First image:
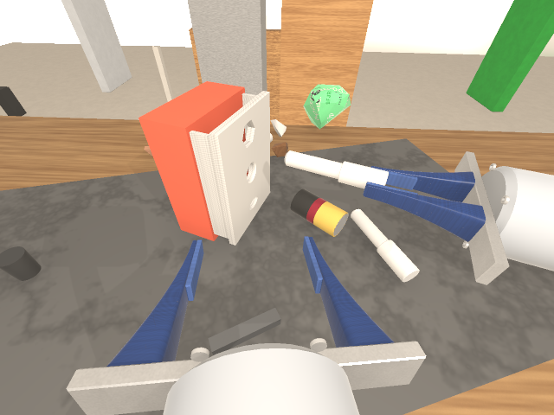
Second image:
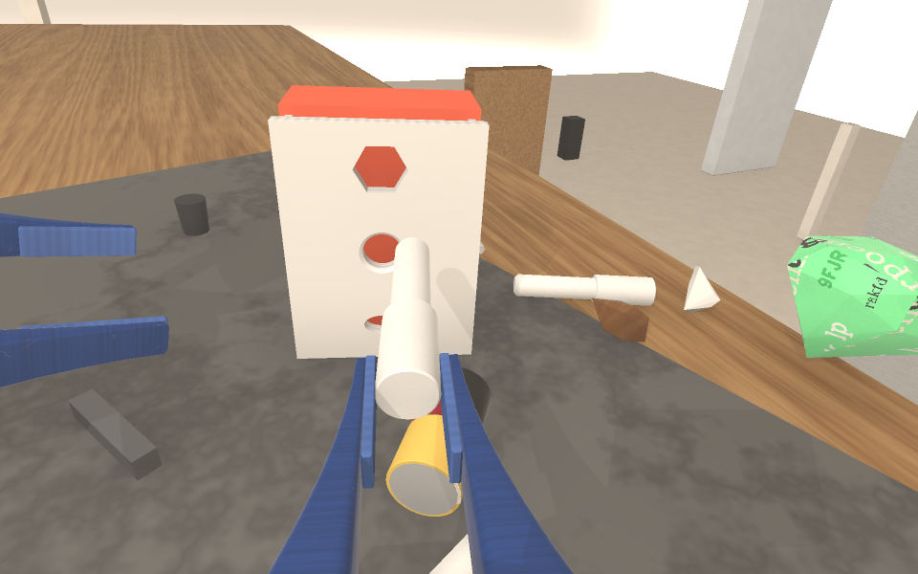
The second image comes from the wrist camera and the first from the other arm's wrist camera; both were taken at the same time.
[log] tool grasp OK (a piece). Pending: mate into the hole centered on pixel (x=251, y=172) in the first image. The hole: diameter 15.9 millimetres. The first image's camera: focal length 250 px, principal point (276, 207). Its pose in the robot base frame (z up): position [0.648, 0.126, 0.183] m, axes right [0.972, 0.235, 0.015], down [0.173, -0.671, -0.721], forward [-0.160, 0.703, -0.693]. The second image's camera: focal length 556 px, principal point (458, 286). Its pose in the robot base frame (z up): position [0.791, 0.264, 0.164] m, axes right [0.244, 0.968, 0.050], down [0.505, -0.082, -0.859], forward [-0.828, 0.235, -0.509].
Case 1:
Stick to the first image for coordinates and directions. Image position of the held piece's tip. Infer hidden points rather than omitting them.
(286, 157)
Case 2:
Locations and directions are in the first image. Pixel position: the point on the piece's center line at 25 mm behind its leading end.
(316, 165)
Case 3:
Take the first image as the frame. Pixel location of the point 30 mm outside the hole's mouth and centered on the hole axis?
(284, 181)
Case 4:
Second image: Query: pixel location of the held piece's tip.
(412, 250)
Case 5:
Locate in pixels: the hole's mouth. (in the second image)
(382, 253)
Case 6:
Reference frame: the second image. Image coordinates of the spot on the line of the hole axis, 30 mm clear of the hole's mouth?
(381, 291)
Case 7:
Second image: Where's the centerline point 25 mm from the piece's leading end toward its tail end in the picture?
(411, 286)
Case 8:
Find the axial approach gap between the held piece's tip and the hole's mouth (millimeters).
26.6
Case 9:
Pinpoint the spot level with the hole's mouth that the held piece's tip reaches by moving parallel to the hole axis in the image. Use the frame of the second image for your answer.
(410, 220)
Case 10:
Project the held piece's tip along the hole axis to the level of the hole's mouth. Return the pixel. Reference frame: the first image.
(256, 150)
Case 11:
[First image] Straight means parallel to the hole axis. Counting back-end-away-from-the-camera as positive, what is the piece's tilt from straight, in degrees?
-2 degrees
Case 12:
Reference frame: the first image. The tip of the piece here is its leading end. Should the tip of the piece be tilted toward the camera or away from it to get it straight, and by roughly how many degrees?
Toward the camera, 2°
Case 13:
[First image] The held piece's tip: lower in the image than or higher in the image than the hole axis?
higher
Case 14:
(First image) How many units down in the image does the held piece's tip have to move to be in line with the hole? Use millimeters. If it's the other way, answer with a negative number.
+18.6
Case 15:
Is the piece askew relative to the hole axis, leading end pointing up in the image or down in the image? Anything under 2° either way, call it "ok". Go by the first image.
ok
